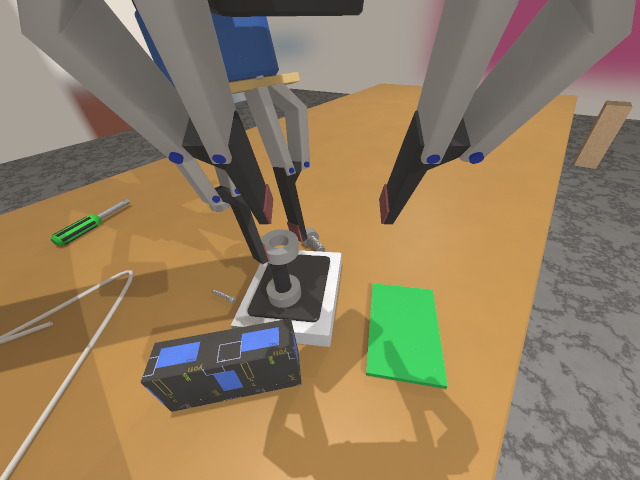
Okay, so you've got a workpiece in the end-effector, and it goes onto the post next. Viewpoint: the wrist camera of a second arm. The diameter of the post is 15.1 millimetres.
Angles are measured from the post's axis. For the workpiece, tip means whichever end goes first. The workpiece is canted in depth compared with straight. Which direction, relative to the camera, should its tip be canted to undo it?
Toward the camera

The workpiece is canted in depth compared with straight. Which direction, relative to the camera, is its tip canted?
Away from the camera

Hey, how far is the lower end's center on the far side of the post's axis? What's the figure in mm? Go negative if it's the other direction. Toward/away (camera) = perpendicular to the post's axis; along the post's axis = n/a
+1.0
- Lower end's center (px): [280, 251]
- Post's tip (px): [278, 265]
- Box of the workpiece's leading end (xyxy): [261, 239, 298, 265]
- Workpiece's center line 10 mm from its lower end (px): [279, 242]
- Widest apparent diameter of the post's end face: 17 px
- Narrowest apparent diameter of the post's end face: 12 px
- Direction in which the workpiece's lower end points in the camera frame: [-0.01, 0.77, 0.64]
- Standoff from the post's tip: 13.8 mm
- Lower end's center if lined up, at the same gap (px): [275, 253]
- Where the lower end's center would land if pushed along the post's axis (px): [282, 263]
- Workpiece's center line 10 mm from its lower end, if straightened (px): [278, 242]
